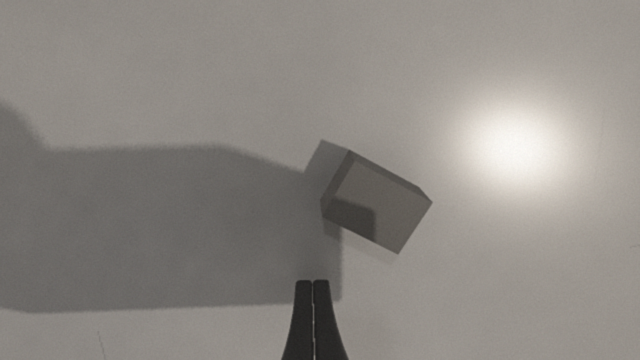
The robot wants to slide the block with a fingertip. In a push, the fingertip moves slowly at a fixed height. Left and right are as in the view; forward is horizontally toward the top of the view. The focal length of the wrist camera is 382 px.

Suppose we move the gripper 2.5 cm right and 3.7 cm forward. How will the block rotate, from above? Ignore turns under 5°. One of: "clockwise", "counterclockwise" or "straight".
counterclockwise

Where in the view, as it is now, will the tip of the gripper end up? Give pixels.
(384, 199)

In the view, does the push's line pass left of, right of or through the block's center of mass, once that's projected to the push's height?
Right of it

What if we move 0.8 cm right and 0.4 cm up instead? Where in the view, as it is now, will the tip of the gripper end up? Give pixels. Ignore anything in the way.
(335, 297)
